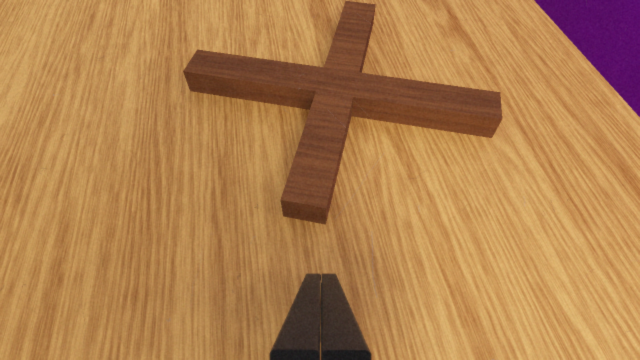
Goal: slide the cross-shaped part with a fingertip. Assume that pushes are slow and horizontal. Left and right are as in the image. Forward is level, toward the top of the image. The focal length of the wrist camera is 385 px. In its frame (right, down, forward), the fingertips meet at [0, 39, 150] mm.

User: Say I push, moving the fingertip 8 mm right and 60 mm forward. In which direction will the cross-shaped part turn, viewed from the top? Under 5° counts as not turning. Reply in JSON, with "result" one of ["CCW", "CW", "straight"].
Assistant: {"result": "straight"}
